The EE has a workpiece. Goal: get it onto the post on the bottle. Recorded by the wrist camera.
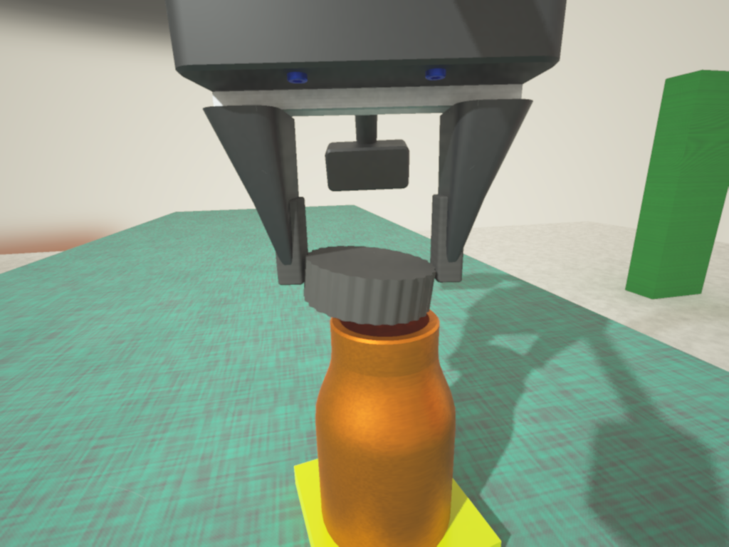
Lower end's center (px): (366, 298)
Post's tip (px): (384, 317)
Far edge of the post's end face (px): (383, 299)
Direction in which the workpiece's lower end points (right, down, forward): [-0.10, 0.96, 0.28]
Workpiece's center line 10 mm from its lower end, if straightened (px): (366, 270)
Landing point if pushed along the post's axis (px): (367, 312)
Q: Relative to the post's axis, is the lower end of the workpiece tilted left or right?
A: Left
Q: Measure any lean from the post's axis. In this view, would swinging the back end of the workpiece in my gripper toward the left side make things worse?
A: No
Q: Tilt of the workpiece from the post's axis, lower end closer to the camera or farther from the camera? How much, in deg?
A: 0°
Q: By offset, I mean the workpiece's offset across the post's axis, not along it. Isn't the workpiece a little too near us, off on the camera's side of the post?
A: No
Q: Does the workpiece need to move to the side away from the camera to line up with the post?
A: No
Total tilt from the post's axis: 7°
